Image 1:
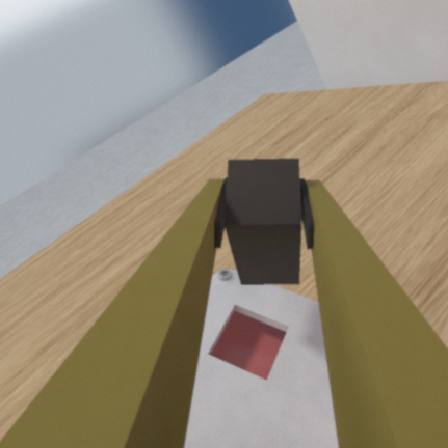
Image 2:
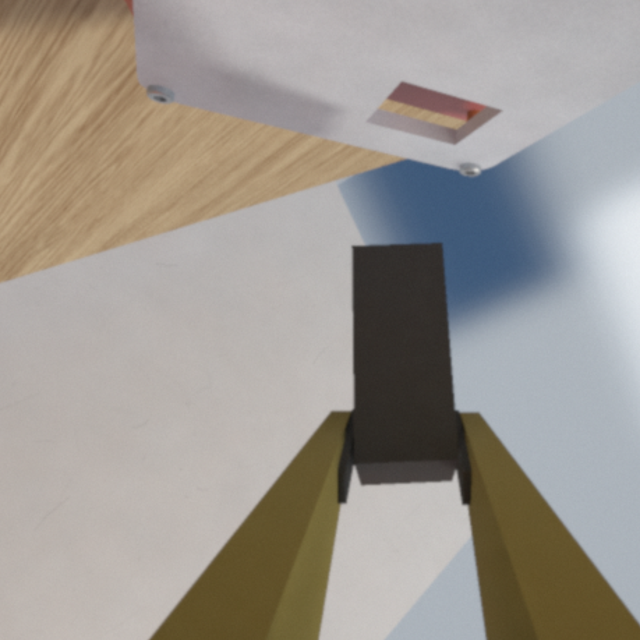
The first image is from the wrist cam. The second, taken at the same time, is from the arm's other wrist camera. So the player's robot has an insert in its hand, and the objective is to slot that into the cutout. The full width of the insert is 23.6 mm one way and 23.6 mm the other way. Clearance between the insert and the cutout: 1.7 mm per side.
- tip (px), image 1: (270, 256)
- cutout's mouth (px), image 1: (249, 339)
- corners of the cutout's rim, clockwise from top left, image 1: (234, 304), (289, 326), (266, 380), (207, 353)
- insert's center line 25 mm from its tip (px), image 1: (267, 232)
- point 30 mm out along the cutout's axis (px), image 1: (255, 296)
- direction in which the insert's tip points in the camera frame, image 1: [0.04, 0.57, 0.82]
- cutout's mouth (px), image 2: (431, 116)
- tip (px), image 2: (397, 267)
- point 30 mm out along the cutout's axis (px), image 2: (420, 232)
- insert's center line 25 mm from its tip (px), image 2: (401, 350)
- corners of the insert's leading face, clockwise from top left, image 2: (351, 245), (442, 242), (438, 287), (357, 290)
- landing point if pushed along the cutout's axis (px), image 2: (409, 137)
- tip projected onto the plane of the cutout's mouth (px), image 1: (262, 311)
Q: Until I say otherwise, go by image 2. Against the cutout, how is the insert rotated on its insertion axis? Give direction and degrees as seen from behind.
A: Anticlockwise 22°
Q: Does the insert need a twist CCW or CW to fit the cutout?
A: It needs a 22° twist CW.
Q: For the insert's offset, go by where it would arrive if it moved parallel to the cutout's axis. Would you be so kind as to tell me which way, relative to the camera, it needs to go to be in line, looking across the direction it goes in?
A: Toward the camera
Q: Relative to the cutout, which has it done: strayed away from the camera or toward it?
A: away
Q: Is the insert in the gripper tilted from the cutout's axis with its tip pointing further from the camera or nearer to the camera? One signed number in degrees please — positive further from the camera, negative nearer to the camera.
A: 21
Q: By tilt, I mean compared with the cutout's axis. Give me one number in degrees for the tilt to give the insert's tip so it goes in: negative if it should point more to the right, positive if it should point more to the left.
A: -7°
